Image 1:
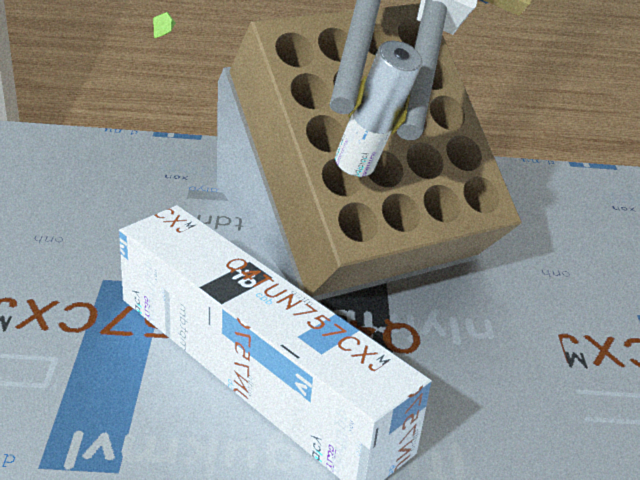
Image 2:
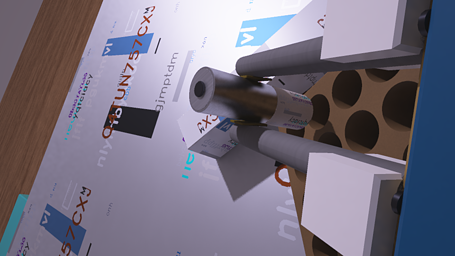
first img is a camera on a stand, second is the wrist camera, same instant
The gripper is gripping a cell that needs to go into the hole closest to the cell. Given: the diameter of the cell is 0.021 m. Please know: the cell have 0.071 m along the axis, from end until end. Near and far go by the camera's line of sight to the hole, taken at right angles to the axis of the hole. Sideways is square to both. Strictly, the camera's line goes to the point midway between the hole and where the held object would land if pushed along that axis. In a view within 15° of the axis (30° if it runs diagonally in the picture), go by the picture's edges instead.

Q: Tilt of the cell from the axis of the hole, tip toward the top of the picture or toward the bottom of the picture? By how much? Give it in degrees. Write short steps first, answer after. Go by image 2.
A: Tip at (298, 112)
50 mm back along its center line: (234, 97)
If it were straight, that would be at (219, 106)
The difference has a component of 9.6 px toward the top of the picture
At about 1.95 px/mm, that's 9.6 / 1.95 = 4.9 mm
Its tail end leans asin(4.9 / 50) = 6° that way, so its tip points toward the bottom of the picture
Final answer: Down, 6 deg
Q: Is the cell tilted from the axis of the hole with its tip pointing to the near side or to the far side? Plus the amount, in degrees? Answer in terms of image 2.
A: Far side, 16 deg
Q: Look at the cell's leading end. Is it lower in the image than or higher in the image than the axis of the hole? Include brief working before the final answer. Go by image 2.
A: Tip at (298, 112), hole at (317, 111)
Gap along the axis ≈ 15.3 mm
Pushed straight in, it lands at (319, 113)
Its miss has a component of 1.9 px toward the bottom of the picture
Scale that way ≈ 1.62 px/mm
Offset = 1.9 / 1.62 = 1.2 mm
Final answer: Lower
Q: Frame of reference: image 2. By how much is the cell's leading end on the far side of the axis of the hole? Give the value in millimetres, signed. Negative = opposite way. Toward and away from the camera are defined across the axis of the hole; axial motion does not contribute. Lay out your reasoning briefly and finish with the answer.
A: Image 2: tip at (298, 112), hole at (317, 111)
Image 1: tip at (354, 161), hole at (341, 177)
Let g be the gap along the axis, d the offset away from image 2's camera, and s the offset downward in image 2
s ≈ 1.2 mm
In image 2 it looks 10.7 mm out along the axis: 0.79 g + 0.62 d = 10.7
In image 1 it looks 10.3 mm out along the axis: 0.54 g - 0.77 d + 0.33 s = 10.3
Solving: g = 15.2 mm, d = -2.2 mm
Final answer: -2.2
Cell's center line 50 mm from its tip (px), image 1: (386, 88)
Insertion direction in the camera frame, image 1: [-0.32, 0.36, 0.88]
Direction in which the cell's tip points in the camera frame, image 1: [-0.27, 0.62, 0.74]
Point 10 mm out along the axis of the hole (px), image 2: (304, 110)
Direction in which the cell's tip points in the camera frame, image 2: [0.78, 0.11, 0.62]
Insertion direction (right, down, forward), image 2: [0.93, 0.05, 0.36]
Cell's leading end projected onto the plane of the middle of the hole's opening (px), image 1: (344, 174)
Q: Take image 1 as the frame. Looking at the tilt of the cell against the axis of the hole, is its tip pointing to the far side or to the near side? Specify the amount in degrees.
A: Near side, 13 deg
